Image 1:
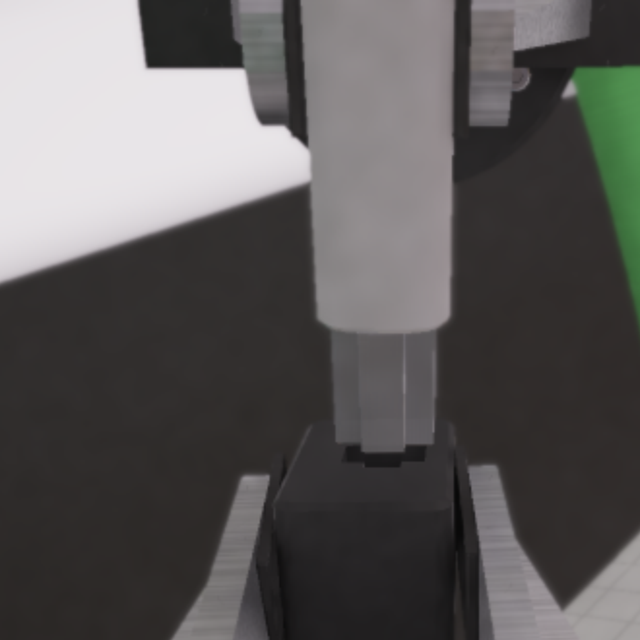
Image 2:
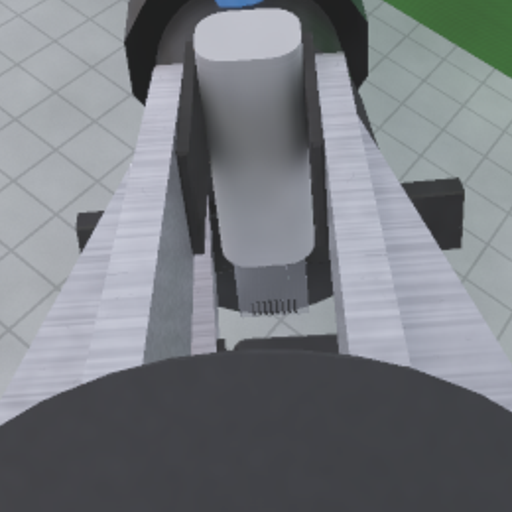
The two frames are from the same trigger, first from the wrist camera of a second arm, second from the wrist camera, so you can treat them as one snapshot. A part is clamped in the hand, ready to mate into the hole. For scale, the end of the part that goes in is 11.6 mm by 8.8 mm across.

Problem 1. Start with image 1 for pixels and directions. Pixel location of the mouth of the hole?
[384, 453]
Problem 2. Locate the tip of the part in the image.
[386, 433]
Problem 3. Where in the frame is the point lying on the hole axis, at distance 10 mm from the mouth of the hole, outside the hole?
[382, 386]
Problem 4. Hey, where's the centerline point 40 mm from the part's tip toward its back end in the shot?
[380, 81]
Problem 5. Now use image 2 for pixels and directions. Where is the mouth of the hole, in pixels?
[293, 434]
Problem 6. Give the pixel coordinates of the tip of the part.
[274, 300]
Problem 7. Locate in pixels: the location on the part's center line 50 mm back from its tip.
[250, 65]
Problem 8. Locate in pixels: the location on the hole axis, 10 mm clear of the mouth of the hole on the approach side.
[291, 403]
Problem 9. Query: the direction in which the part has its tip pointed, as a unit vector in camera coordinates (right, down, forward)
[0.06, 0.83, 0.56]
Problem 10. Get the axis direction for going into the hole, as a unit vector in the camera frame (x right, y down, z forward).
[0.03, 0.75, 0.66]
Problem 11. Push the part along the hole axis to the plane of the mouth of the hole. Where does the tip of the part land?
[276, 332]
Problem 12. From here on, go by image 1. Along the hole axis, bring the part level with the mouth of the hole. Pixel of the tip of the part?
[389, 505]
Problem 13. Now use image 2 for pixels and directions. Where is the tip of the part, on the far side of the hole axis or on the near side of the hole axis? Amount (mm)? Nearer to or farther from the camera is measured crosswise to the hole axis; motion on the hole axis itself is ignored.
far side, 19.0 mm
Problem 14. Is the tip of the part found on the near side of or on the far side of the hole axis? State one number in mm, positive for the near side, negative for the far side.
-19.0
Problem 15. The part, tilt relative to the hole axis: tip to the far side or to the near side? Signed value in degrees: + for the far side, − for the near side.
-7
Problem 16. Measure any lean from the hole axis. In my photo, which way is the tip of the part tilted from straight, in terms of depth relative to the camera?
Toward the camera
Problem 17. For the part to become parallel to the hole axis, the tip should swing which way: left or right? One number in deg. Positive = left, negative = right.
1
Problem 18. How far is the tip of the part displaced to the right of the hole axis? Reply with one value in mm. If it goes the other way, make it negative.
-1.8
